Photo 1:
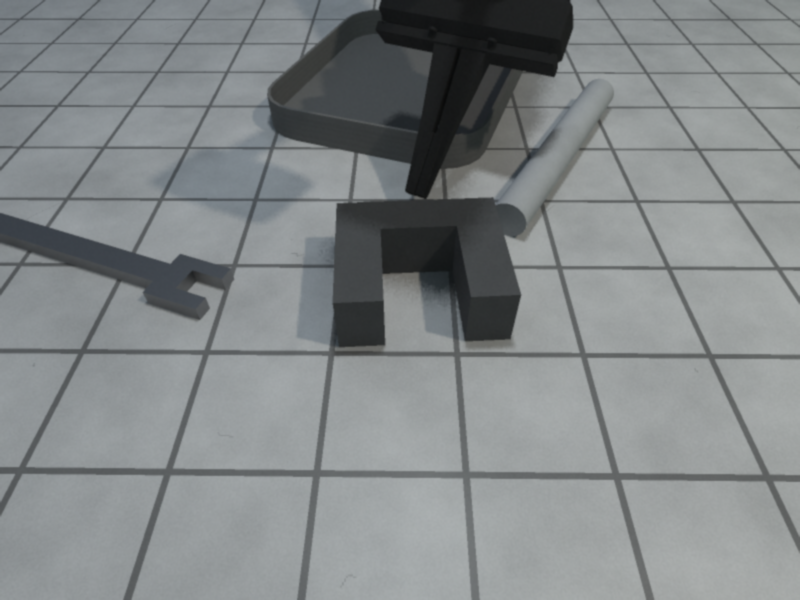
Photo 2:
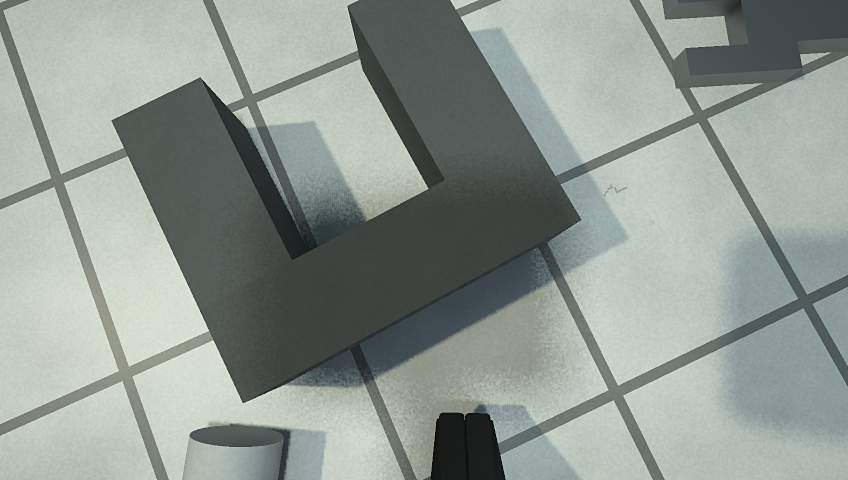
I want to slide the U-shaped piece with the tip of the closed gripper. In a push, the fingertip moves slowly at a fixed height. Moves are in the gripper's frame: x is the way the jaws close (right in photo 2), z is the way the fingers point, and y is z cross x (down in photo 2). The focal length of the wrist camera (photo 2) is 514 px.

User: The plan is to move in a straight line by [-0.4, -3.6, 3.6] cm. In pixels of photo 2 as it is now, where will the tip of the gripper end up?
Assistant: [449, 208]

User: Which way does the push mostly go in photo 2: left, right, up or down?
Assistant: up

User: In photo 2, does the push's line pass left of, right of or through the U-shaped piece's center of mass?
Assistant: Right of it

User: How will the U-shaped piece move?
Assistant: It slides, and turns counterclockwise by about 20° (seen from above).

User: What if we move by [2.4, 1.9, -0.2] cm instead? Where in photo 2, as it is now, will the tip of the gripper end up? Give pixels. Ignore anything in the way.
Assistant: [554, 475]
